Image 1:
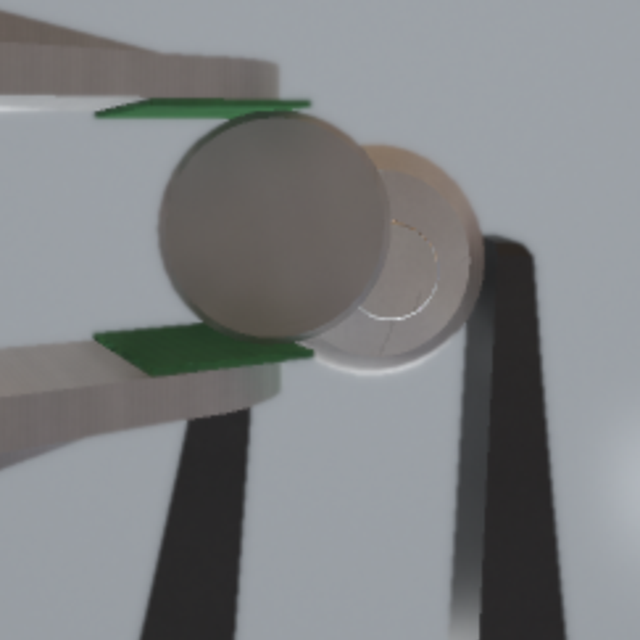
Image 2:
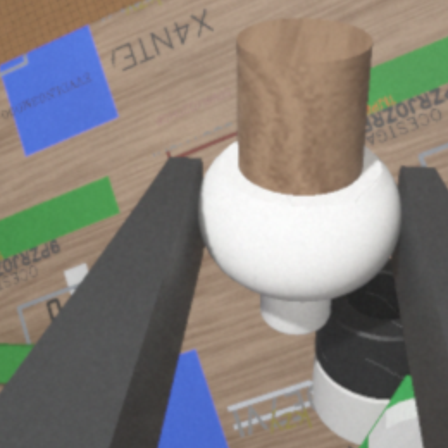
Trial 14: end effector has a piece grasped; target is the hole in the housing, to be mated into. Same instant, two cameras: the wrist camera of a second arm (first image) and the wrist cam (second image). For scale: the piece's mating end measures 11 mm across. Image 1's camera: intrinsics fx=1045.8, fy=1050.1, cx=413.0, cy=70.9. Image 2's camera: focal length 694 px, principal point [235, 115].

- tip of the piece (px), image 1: [392, 271]
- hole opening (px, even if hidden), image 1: [270, 214]
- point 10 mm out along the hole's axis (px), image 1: [269, 210]
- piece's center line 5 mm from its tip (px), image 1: [386, 267]
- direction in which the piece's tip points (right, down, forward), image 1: [0.15, -0.09, -0.98]
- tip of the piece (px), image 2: [294, 311]
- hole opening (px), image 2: [381, 293]
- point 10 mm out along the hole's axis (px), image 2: [386, 243]
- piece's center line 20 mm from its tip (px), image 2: [298, 203]
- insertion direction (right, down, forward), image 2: [0.01, 0.91, 0.42]
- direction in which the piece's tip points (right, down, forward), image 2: [0.01, 0.91, 0.42]
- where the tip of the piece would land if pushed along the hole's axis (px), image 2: [294, 312]
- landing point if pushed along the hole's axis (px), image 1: [392, 271]

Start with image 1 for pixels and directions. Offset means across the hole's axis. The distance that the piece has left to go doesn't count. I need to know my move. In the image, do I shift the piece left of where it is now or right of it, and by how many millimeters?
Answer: Left of it, 13.6 mm

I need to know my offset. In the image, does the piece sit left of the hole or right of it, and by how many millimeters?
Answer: Right of it, 13.6 mm

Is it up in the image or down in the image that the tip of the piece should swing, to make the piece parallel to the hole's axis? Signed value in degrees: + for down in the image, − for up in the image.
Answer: 0

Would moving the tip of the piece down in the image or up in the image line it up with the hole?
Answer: up

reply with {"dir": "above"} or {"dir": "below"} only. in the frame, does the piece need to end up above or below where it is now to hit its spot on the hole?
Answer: {"dir": "above"}
